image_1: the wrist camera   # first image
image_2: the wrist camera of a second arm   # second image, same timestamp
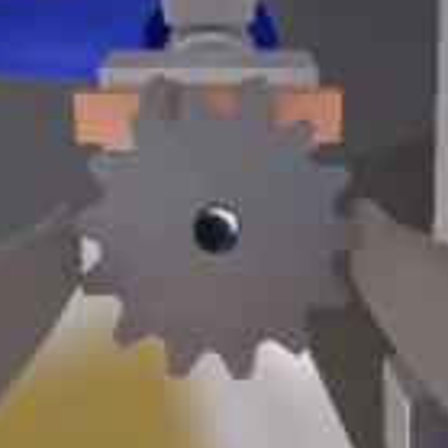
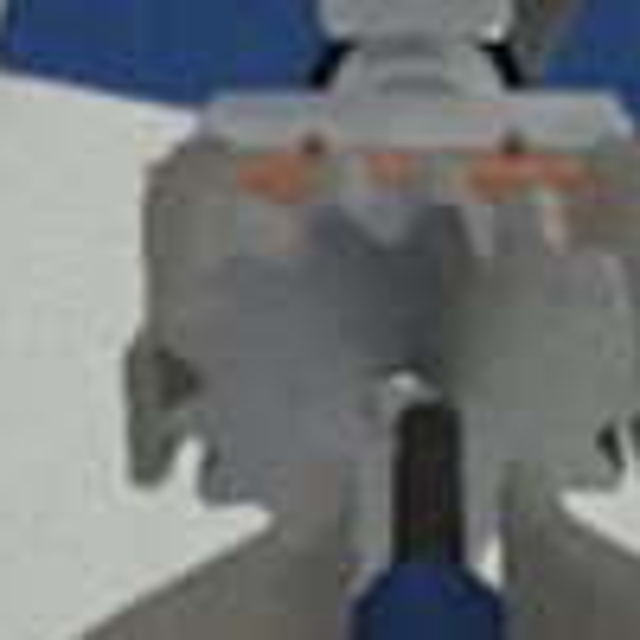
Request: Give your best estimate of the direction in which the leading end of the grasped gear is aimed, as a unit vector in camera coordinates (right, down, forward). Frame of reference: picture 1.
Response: [-0.02, 0.18, 0.98]

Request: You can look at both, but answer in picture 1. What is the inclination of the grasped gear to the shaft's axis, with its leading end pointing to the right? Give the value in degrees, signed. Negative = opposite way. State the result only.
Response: 0

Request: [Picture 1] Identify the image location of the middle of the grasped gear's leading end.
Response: x=217, y=232

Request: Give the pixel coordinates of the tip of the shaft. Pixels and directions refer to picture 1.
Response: x=203, y=237

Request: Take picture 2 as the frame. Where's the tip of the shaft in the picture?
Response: x=428, y=427

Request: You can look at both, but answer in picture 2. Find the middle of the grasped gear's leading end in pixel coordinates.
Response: x=403, y=411

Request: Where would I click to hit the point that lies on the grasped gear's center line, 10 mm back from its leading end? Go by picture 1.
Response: x=217, y=229

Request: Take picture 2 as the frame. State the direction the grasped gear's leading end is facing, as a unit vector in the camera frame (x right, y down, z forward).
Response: [0.00, 0.57, -0.82]

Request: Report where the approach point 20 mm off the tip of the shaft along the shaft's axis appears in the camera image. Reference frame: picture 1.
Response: x=201, y=232

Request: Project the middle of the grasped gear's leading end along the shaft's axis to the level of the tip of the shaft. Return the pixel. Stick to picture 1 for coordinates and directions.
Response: x=217, y=232

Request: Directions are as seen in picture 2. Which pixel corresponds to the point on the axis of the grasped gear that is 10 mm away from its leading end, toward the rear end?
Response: x=405, y=357

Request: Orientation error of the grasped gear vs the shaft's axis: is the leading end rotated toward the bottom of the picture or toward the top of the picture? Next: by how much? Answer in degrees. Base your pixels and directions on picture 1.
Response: 0°

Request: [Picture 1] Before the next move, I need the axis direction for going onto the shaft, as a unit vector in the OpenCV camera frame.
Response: [-0.02, 0.18, 0.98]

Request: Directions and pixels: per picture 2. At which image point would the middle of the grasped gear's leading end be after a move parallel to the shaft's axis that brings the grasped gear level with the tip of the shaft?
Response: x=403, y=420

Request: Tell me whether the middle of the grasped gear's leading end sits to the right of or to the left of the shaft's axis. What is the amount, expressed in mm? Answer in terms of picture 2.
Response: Left, 2.7 mm

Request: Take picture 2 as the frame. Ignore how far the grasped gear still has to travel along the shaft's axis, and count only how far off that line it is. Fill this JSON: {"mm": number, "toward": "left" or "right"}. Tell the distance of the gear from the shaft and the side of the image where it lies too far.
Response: {"mm": 2.7, "toward": "left"}
